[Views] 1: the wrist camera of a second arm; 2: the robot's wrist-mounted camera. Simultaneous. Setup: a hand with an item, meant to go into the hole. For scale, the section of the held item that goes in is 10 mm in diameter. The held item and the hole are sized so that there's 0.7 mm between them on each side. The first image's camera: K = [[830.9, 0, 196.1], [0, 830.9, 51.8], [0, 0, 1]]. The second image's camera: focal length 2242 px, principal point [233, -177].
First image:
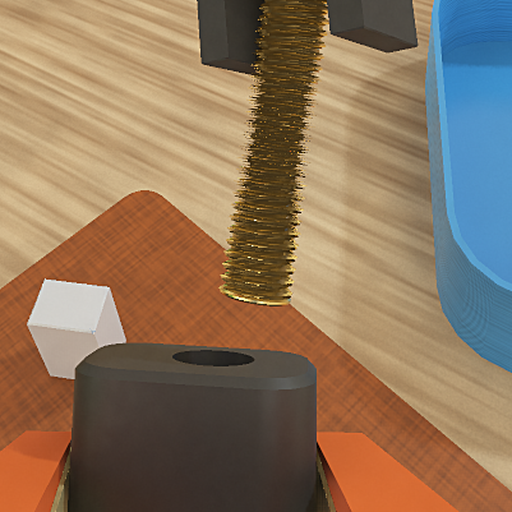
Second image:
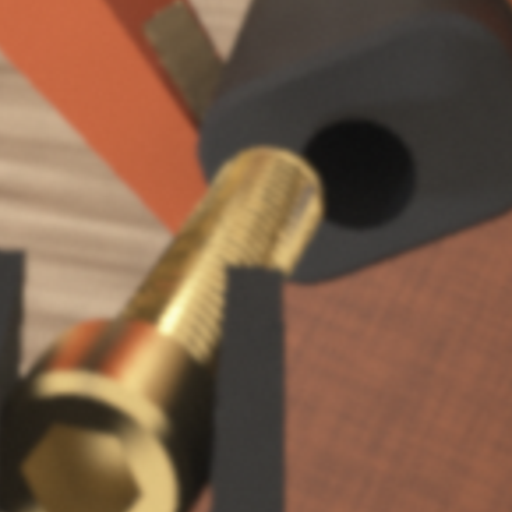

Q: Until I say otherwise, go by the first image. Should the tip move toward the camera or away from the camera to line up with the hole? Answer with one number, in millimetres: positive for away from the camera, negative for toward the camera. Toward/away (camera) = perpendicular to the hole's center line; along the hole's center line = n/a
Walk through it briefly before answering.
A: The first image: tip at [254, 297], hole at [213, 357]
The second image: tip at [271, 196], hole at [357, 174]
Let g be the gap along the axis, d the offset away from the first image's camera, and s the offset to the right in the first image
s ≈ 5.4 mm
In the first image it looks 7.8 mm out along the axis: 0.98 g + 0.18 d = 7.8
In the second image it looks -7.2 mm across the axis (right is positive): 0.66 d - 0.75 s = -7.2
Solving: g = 8.8 mm, d = -4.8 mm
Final answer: 4.8
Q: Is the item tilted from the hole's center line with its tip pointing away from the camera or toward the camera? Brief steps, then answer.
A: If it were straight, the item would be seen about 83° from end-on
It's seen about 79° from end-on
Its tail end leans 83 - 79 = 4° toward the camera, so its tip points away from the camera
Final answer: away
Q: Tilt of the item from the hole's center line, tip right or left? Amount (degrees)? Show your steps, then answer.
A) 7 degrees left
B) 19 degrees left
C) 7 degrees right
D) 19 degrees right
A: Tip at [254, 297]
30 mm back along its center line: [285, 75]
If it were straight, that would be at [258, 75]
The difference has a component of 26.3 px right
At about 7.26 px/mm, that's 26.3 / 7.26 = 3.6 mm
Its tail end leans asin(3.6 / 30) = 7° that way, so its tip points left
Final answer: A
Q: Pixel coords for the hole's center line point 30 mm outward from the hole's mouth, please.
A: [219, 139]
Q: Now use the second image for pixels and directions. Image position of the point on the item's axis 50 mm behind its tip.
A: [88, 472]
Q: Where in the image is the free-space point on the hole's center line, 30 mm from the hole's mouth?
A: [327, 318]
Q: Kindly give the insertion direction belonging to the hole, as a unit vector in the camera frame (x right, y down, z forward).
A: [0.13, -0.24, 0.96]
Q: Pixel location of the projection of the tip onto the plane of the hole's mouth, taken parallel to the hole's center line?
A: [282, 159]
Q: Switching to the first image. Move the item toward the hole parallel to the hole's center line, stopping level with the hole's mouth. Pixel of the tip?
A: [253, 366]
